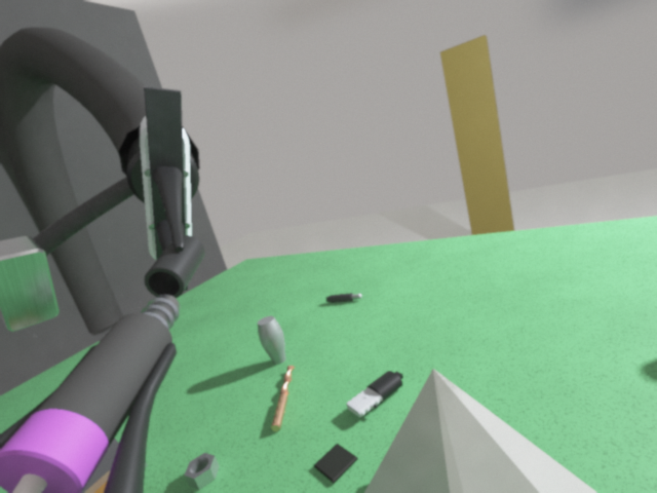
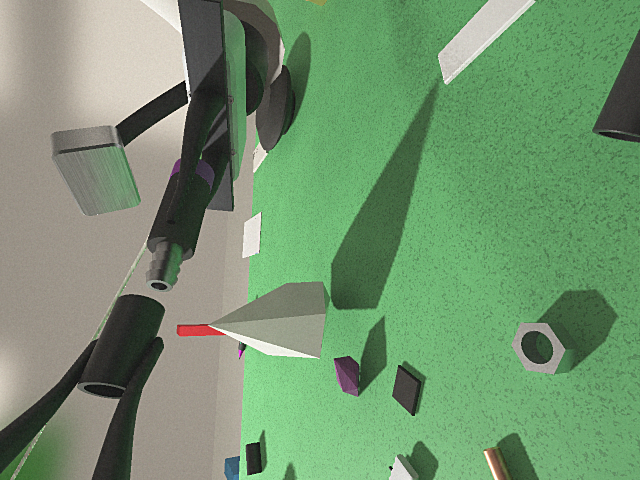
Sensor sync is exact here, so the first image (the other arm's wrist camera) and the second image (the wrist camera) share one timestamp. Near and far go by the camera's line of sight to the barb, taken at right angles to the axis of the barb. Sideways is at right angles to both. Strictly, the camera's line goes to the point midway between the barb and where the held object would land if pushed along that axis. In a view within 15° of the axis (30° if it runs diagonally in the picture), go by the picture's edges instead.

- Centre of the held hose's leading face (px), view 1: (164, 284)
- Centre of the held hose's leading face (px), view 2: (141, 305)
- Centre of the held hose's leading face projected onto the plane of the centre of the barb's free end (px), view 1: (150, 300)
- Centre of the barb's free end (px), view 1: (167, 304)
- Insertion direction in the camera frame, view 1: [-0.04, 0.44, -0.90]
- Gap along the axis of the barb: 11.2 mm
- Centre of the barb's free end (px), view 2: (159, 286)
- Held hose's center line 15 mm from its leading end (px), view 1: (177, 264)

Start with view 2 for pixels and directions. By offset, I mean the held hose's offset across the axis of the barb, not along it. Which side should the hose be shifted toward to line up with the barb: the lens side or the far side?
the far side

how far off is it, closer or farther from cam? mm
closer, 5.3 mm
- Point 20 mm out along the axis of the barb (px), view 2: (143, 337)
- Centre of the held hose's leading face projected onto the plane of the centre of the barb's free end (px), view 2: (150, 277)

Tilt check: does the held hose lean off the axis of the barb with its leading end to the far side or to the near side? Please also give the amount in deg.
2 degrees to the far side
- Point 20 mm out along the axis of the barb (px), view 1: (188, 276)

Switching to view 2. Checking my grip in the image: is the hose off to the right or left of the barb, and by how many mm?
Left, 3.6 mm

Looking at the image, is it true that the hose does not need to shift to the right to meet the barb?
No
